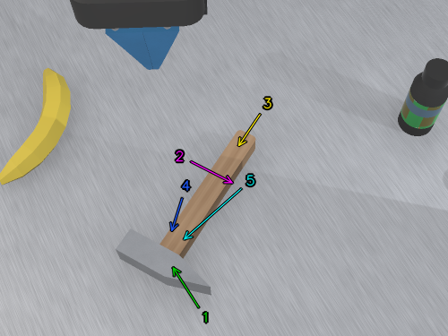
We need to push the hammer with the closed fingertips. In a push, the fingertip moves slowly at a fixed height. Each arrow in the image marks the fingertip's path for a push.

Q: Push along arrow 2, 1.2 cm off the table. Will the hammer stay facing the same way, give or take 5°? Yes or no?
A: No
